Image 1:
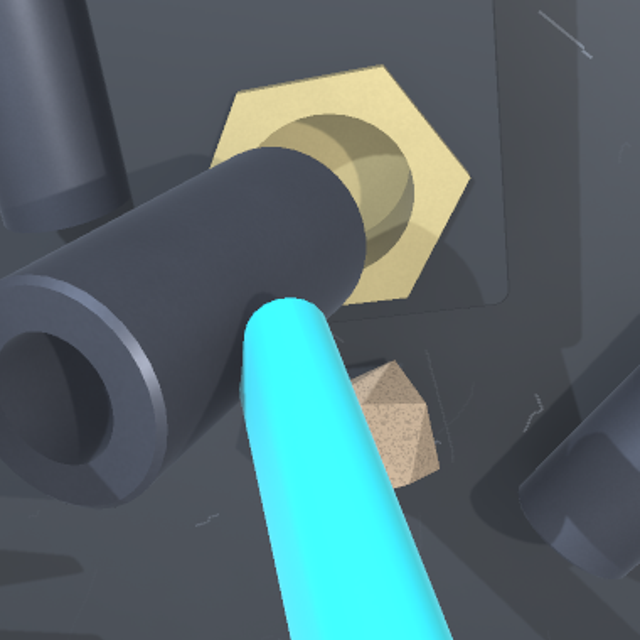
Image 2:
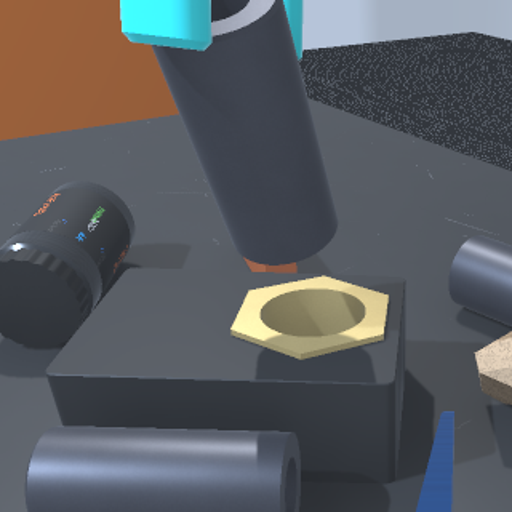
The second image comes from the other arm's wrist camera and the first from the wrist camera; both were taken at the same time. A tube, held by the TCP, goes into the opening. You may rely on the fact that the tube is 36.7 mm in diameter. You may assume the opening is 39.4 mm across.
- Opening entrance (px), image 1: [324, 199]
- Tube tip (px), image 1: [276, 238]
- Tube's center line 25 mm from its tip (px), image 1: [217, 281]
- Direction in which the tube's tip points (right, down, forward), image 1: [0.55, -0.40, 0.73]
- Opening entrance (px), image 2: [313, 311]
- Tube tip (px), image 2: [284, 227]
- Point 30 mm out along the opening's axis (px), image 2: [307, 235]
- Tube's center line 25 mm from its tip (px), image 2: [264, 165]
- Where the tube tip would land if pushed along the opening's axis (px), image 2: [293, 320]
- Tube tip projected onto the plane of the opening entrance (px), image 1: [287, 178]
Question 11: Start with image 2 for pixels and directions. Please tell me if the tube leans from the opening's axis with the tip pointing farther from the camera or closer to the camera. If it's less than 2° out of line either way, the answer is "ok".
Farther
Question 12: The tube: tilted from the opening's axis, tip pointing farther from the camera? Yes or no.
Yes
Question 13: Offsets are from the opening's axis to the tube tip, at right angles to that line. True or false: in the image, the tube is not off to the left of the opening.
False
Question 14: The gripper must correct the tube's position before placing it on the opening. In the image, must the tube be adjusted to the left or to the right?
To the right
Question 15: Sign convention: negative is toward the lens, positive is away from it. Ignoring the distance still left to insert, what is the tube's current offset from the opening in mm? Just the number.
-6.3
